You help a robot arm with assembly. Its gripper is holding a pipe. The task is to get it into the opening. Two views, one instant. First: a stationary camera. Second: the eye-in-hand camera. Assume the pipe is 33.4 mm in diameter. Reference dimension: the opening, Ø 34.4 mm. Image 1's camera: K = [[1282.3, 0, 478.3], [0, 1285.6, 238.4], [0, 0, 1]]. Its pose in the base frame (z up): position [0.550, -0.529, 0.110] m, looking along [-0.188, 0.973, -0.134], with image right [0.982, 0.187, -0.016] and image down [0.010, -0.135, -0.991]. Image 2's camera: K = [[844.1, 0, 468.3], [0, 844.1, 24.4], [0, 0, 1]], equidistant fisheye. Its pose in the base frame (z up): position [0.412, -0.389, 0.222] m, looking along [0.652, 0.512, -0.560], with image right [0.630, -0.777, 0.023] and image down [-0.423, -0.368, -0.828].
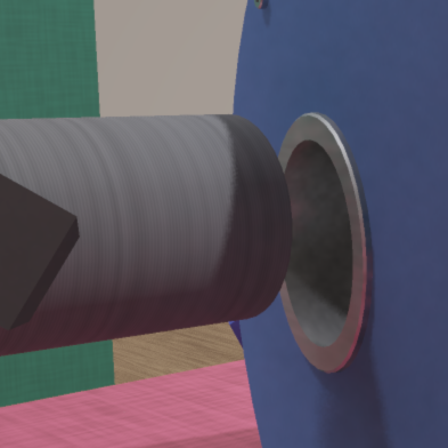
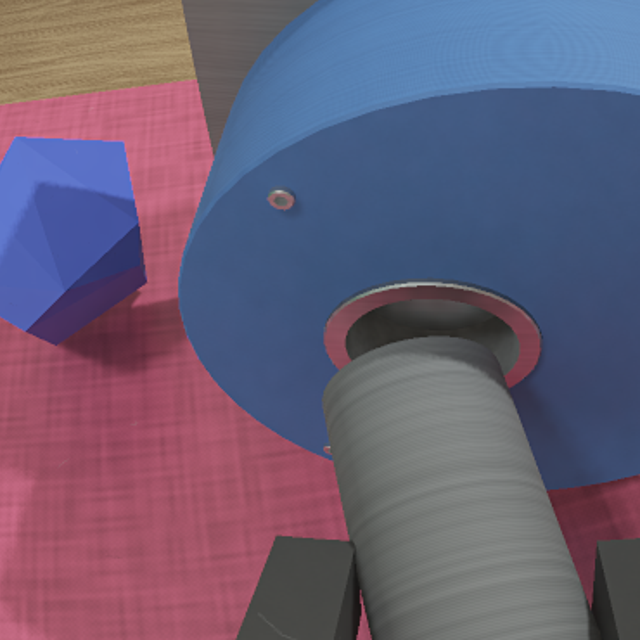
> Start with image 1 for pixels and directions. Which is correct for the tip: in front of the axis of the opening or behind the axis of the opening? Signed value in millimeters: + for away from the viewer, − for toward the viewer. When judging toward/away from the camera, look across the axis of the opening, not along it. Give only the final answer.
2.5
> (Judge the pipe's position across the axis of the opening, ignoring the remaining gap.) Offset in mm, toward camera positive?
-2.5 mm
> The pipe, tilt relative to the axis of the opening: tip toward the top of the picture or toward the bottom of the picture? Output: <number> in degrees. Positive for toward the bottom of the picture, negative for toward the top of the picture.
-1
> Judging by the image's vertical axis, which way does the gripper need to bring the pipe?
Down
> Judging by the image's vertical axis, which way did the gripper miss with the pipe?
Up
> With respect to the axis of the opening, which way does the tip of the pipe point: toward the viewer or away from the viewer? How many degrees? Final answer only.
Away, 15°
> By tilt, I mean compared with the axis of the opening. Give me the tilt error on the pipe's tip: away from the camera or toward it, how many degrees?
Away from the camera, 15°
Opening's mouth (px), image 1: [313, 243]
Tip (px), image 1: [233, 217]
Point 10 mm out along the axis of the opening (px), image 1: [255, 248]
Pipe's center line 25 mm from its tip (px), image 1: [89, 229]
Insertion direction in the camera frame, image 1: [0.88, -0.08, 0.46]
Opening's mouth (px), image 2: [432, 350]
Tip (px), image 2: [412, 390]
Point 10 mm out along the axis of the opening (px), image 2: [430, 393]
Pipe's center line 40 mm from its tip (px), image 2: [469, 588]
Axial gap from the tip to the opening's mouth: 12.5 mm
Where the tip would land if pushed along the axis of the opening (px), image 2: [415, 336]
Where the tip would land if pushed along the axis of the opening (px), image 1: [305, 212]
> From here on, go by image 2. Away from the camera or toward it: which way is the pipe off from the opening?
toward
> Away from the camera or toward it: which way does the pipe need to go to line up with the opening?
away
